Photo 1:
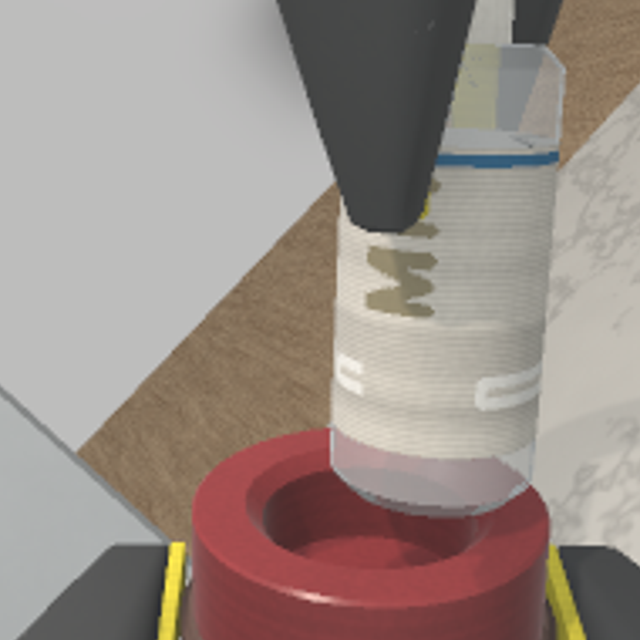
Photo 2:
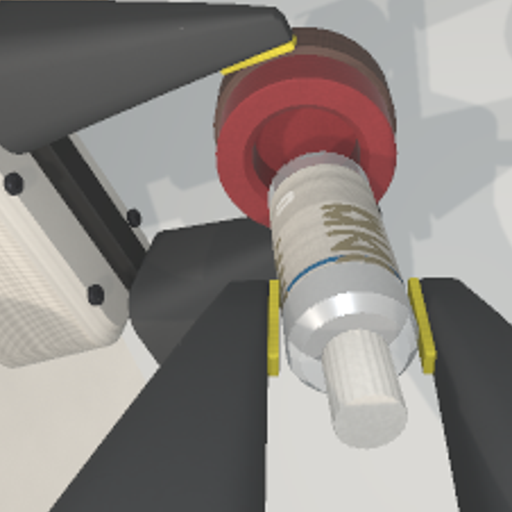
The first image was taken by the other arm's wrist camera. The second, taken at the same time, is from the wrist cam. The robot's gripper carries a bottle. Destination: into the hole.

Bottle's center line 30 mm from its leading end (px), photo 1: [446, 192]
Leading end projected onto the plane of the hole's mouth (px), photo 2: [317, 184]
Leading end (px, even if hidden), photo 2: [318, 190]
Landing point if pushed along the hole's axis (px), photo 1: [428, 502]
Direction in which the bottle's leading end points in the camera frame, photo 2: [-0.10, -0.42, 0.90]
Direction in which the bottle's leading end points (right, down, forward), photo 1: [-0.03, 0.98, 0.20]

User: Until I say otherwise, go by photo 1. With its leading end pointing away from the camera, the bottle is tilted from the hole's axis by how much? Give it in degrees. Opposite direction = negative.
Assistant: -4.9

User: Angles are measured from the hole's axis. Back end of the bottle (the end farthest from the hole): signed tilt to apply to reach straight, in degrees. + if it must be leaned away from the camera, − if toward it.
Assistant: -4.9°
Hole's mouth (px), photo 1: [369, 501]
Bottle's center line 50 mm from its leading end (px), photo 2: [362, 385]
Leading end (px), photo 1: [429, 482]
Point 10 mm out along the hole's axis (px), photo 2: [307, 188]
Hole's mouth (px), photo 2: [306, 161]
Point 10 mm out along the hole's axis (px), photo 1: [371, 412]
